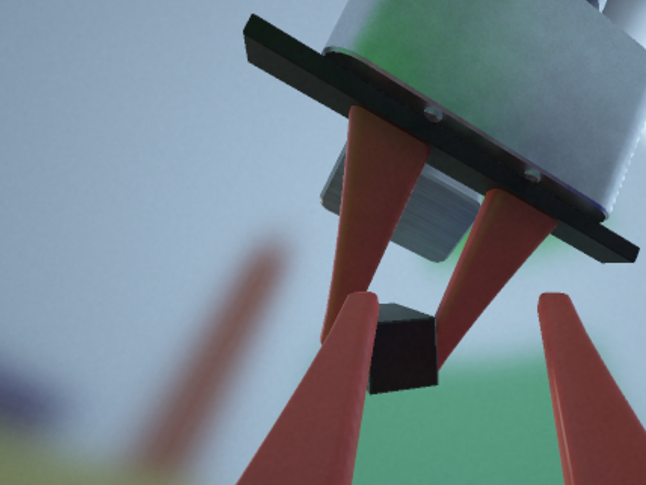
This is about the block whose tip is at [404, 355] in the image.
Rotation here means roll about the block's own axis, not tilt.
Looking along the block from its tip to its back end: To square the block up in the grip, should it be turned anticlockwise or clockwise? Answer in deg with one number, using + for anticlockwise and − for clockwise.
-27.2

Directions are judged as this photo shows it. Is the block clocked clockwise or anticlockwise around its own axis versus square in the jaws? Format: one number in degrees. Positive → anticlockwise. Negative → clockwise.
27.2
